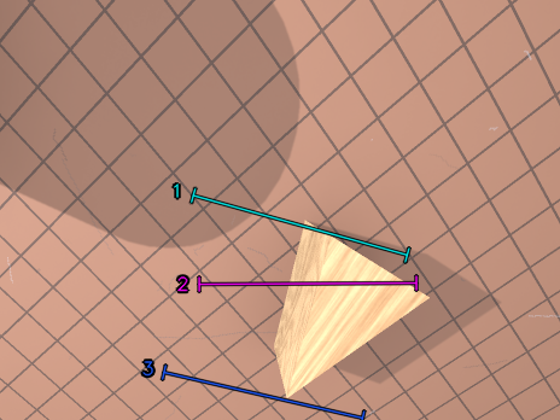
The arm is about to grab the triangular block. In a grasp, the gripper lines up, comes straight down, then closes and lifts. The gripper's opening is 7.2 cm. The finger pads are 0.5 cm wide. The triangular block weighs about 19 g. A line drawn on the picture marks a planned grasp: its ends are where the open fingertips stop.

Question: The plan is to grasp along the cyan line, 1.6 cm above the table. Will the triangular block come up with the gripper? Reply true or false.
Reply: false
